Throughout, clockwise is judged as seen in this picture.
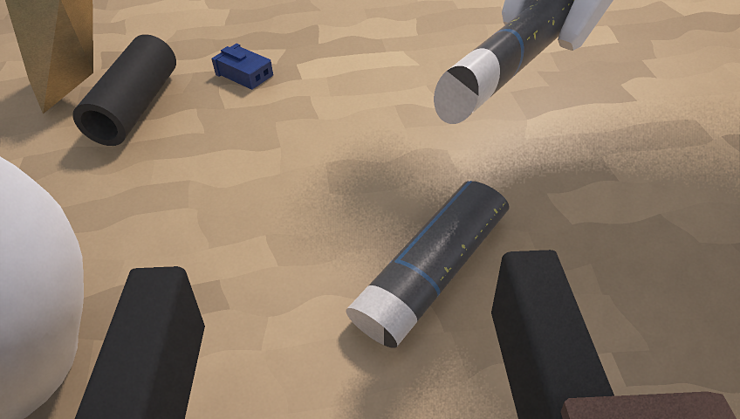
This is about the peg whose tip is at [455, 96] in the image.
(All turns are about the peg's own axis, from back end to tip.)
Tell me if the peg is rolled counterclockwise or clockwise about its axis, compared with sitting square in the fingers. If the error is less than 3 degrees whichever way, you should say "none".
clockwise
